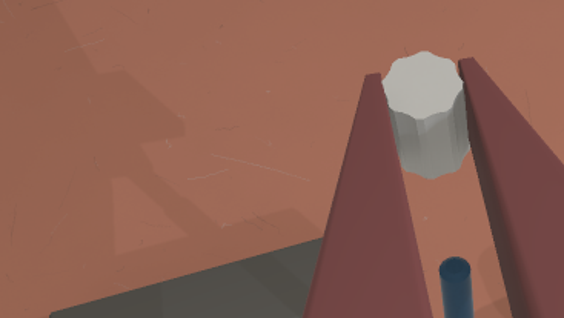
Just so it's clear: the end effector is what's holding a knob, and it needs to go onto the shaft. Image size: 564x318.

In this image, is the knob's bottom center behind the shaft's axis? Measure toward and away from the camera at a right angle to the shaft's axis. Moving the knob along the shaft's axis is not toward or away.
Yes

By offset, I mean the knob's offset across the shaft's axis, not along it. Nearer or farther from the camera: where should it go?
nearer

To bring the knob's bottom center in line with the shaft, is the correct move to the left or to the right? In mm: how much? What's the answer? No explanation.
Right, 2.0 mm

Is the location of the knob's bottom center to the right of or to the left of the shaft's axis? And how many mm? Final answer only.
Left, 2.0 mm

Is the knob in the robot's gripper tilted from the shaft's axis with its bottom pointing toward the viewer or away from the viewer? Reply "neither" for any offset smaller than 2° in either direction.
Away

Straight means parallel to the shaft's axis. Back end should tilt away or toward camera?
away
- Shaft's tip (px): (454, 266)
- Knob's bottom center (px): (432, 147)
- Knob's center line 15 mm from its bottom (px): (425, 106)
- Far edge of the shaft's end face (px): (453, 258)
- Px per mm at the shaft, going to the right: 5.2
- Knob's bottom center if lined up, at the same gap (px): (454, 263)
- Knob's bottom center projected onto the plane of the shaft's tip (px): (432, 150)
